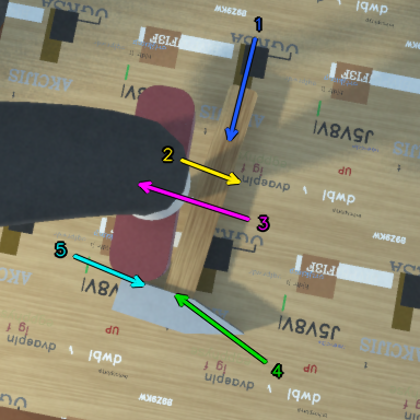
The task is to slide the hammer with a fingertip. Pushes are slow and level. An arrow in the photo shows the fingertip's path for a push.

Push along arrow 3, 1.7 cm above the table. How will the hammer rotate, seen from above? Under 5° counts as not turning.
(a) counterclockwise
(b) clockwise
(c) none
a
